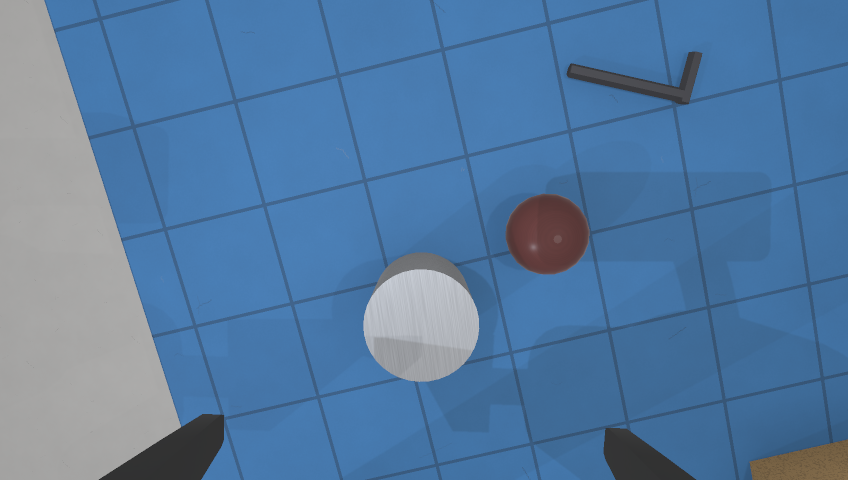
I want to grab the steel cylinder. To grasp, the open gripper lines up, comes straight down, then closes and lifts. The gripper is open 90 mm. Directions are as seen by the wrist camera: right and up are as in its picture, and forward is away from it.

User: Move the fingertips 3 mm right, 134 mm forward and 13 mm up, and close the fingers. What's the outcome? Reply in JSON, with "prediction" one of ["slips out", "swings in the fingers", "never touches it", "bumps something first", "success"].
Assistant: {"prediction": "success"}

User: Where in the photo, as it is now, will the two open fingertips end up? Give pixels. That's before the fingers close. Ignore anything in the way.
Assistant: [338, 300] and [513, 306]

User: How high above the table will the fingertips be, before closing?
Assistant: 28 mm
